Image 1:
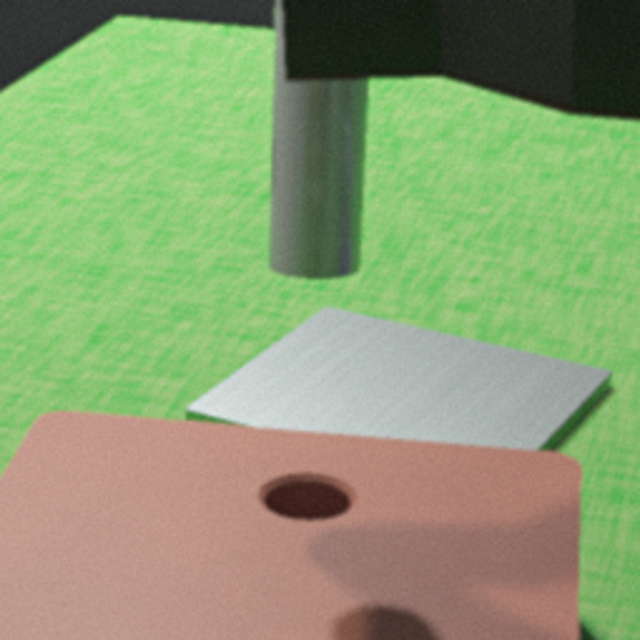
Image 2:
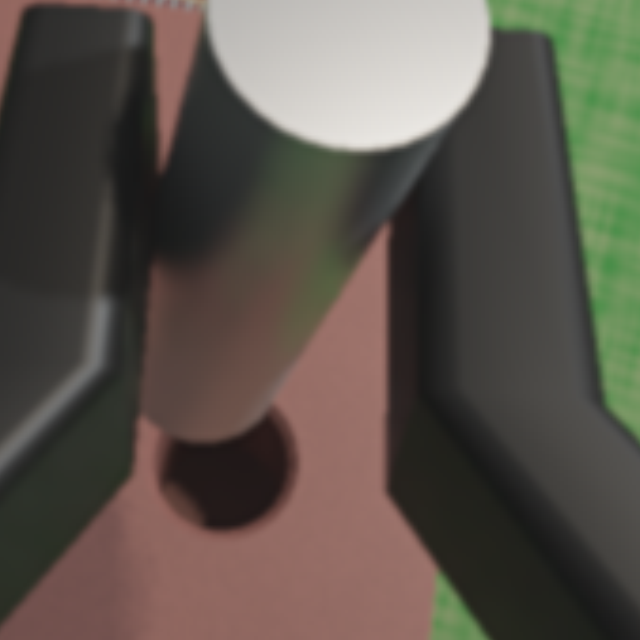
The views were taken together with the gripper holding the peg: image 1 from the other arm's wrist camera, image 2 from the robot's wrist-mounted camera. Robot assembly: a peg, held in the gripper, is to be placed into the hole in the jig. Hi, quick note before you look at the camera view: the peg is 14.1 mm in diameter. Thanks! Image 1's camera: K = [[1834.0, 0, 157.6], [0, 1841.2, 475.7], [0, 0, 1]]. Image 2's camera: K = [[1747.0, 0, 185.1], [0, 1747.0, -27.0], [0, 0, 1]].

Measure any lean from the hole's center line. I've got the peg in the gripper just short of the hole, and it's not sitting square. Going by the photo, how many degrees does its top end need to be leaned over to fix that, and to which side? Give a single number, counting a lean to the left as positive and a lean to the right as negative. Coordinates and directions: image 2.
7°

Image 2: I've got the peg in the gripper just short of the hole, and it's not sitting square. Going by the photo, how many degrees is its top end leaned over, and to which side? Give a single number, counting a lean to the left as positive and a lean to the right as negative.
-7°

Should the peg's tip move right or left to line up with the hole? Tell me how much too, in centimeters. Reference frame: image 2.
right, 0.2 cm

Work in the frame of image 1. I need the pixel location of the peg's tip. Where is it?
(314, 267)

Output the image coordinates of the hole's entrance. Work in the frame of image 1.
(307, 496)

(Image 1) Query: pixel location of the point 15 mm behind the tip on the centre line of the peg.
(318, 168)

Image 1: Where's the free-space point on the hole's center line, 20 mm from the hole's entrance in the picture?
(310, 385)

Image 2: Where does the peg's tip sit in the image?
(200, 357)

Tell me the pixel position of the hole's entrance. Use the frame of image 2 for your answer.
(221, 459)

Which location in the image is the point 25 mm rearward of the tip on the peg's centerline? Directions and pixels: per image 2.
(238, 269)

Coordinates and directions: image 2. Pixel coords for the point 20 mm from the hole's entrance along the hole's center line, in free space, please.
(221, 415)

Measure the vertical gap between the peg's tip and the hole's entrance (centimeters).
4.1 cm

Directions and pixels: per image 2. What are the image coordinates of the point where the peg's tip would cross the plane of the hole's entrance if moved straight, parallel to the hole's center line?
(204, 458)

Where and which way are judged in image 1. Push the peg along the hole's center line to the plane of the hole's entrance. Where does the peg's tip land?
(307, 501)
